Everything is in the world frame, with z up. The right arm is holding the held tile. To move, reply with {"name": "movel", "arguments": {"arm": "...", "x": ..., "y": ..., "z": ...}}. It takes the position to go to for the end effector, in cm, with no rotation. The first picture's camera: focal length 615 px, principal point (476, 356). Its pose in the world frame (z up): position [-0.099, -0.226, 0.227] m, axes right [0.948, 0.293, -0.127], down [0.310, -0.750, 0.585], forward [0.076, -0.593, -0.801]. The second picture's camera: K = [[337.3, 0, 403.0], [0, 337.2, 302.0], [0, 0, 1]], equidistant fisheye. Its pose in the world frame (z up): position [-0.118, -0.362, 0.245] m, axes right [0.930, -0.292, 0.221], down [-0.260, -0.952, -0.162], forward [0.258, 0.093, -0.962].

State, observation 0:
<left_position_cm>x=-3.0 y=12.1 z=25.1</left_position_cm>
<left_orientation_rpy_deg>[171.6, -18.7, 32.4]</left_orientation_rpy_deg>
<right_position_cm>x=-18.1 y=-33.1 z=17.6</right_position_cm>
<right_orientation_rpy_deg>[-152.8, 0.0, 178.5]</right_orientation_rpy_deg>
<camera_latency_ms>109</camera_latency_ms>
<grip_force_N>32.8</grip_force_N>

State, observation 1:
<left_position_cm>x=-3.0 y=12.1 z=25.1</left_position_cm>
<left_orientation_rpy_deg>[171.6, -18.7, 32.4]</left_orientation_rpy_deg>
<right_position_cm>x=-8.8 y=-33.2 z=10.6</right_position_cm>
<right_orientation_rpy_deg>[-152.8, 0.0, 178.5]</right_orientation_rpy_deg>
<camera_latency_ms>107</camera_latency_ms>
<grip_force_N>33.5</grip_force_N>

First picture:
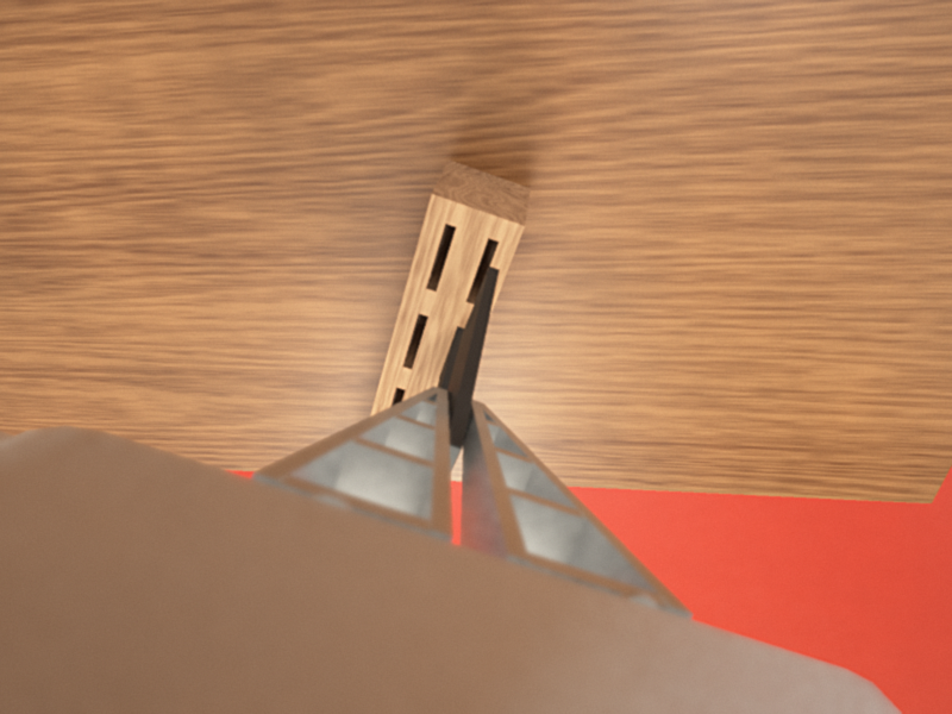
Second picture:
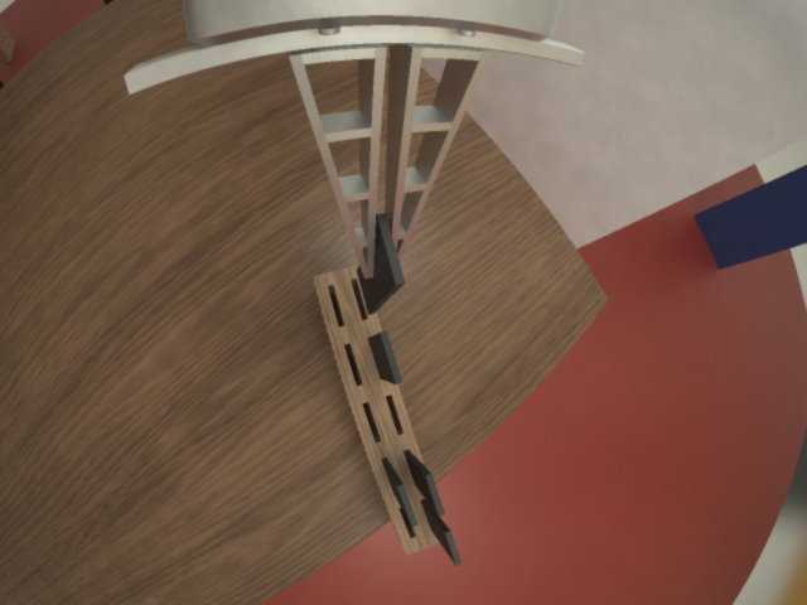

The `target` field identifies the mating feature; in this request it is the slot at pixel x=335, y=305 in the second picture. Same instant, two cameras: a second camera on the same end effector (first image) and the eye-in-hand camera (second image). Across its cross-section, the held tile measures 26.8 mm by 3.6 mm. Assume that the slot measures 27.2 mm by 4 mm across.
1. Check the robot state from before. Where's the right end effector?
x=-8.8 y=-33.2 z=10.6

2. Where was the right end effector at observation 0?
x=-18.1 y=-33.1 z=17.6

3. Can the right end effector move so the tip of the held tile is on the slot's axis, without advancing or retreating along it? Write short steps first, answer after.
Now at x=-8.8 y=-33.2 z=10.6
Move by x=-1.7 y=0.0 z=0.0
x: -8.8 - 1.7 = -10.5
y: -33.2 + 0.0 = -33.2
z: 10.6 + 0.0 = 10.6
=> {"name": "movel", "arguments": {"arm": "right", "x": -10.5, "y": -33.2, "z": 10.6}}

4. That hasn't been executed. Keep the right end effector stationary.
{"name": "movel", "arguments": {"arm": "right", "x": -8.8, "y": -33.2, "z": 10.6}}
